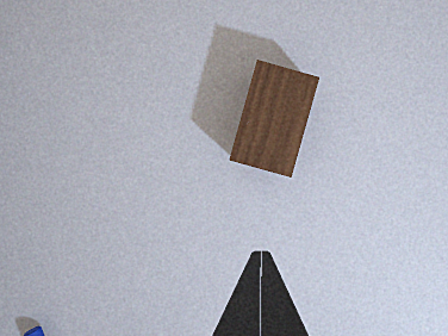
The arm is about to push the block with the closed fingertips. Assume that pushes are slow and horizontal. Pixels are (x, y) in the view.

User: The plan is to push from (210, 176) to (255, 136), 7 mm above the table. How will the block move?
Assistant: It slides along with almost no turn.
